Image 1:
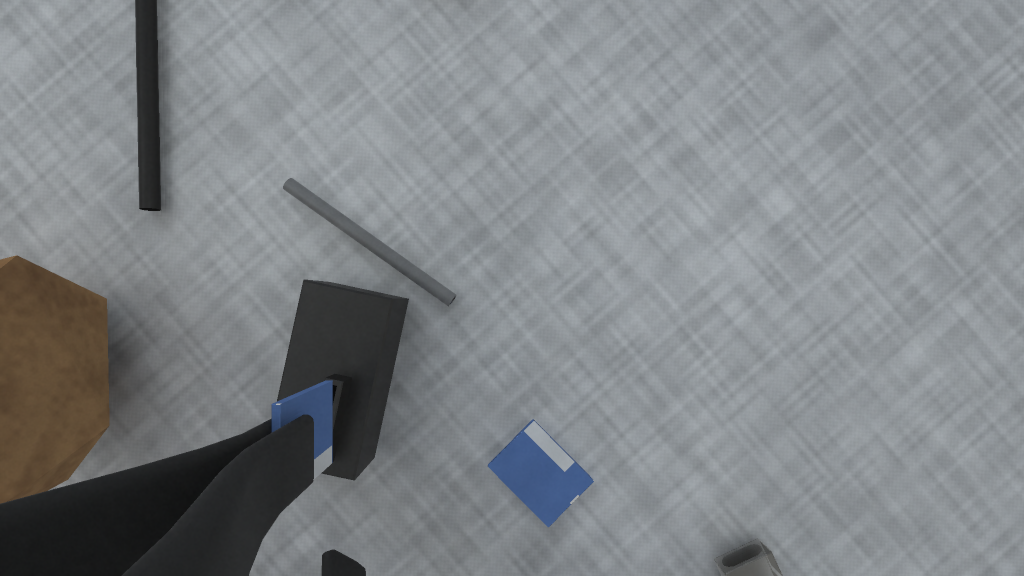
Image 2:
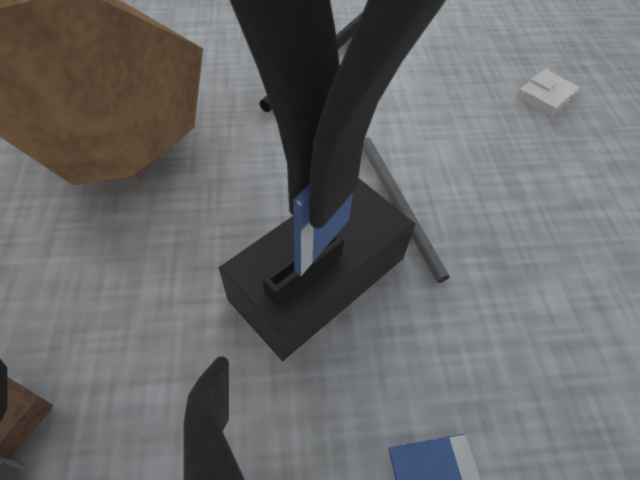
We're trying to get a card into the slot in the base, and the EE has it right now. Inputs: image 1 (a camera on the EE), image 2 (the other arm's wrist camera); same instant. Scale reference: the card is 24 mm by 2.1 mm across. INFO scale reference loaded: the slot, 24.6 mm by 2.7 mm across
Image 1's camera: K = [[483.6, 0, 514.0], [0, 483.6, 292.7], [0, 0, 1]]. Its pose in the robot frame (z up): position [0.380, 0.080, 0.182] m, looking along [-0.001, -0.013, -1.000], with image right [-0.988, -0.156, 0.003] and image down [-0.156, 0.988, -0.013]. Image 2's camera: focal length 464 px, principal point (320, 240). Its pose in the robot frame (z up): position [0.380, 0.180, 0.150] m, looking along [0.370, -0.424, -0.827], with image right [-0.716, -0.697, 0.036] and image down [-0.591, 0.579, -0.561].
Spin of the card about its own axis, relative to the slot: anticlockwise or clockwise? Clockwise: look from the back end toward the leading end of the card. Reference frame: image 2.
anticlockwise
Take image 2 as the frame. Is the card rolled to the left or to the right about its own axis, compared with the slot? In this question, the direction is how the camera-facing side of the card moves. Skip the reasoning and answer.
right
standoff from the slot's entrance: 7.7 mm
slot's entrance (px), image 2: (304, 258)
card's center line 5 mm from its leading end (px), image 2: (323, 235)
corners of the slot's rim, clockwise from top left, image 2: (270, 279), (331, 233), (337, 238), (275, 285)
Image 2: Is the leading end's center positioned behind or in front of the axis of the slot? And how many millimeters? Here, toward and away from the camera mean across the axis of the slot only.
in front, 0.2 mm
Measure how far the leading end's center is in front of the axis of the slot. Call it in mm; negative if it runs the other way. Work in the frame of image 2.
+0.2
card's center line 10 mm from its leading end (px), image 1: (315, 430)
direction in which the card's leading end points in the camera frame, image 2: [-0.04, 0.56, 0.83]
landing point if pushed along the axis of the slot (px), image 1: (338, 415)
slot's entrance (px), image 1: (324, 424)
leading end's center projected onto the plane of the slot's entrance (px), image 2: (321, 259)
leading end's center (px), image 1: (329, 421)
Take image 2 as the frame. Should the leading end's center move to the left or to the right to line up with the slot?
left
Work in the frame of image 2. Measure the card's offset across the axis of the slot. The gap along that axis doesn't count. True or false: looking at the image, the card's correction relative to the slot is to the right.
False
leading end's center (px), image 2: (322, 245)
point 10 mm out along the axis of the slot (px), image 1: (310, 432)
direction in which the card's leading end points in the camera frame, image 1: [0.00, 0.01, 1.00]
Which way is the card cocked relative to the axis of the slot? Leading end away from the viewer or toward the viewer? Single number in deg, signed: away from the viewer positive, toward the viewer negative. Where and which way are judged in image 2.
0
